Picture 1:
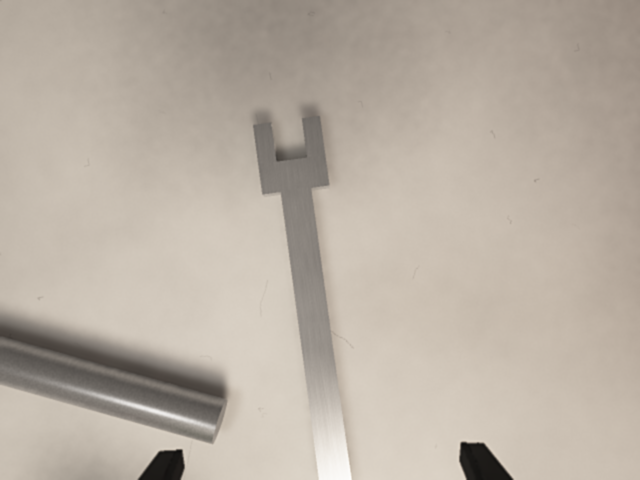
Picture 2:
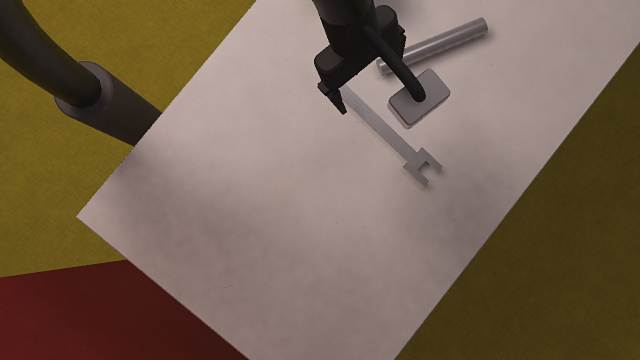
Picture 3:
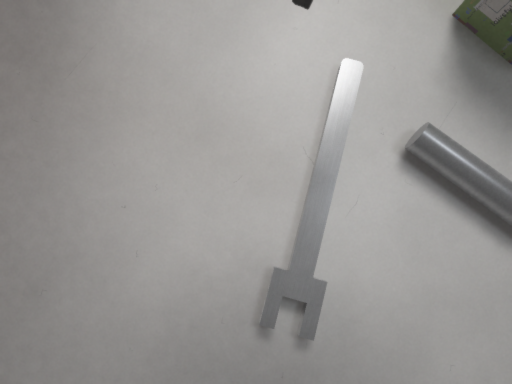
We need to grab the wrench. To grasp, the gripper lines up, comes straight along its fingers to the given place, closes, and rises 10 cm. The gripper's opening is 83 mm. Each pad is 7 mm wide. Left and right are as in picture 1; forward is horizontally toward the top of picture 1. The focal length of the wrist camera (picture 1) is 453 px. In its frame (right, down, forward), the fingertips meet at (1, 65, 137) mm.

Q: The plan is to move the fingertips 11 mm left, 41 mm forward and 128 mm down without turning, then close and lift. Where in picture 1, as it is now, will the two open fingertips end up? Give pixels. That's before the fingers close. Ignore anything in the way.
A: (231, 291) and (372, 287)

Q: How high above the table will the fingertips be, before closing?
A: 14 mm

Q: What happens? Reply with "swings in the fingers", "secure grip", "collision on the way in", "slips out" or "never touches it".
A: never touches it

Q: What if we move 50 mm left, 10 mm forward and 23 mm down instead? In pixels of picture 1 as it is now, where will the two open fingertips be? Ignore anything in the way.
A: (63, 399) and (298, 393)

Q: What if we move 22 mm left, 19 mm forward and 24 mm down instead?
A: (142, 373) and (375, 367)

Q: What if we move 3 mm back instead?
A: (184, 466) and (459, 459)
